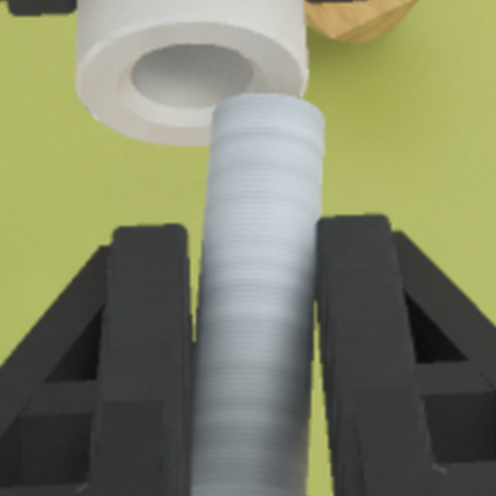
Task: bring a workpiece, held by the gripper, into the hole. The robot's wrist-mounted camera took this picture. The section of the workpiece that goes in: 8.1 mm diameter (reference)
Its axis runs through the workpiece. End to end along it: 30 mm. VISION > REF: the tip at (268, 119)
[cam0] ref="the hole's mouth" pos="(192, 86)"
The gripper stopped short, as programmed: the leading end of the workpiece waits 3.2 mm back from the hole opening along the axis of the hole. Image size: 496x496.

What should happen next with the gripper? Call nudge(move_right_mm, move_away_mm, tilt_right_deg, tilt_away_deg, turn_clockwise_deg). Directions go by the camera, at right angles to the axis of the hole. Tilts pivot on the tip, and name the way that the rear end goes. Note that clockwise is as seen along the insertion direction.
nudge(-5.4, 0.2, 6, -6, 0)
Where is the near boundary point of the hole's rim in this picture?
(190, 51)
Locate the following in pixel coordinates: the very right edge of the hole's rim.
(253, 83)
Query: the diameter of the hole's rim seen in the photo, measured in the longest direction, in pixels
122
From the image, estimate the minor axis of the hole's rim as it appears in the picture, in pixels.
68
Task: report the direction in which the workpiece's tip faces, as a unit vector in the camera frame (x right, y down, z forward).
[0.04, -0.82, 0.58]
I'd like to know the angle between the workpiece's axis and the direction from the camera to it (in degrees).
63
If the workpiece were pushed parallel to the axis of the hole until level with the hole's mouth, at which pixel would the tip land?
(266, 81)
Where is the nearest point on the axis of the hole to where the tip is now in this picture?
(192, 123)
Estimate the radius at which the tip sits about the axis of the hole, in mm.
5.4
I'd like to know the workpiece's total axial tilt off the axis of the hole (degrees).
8
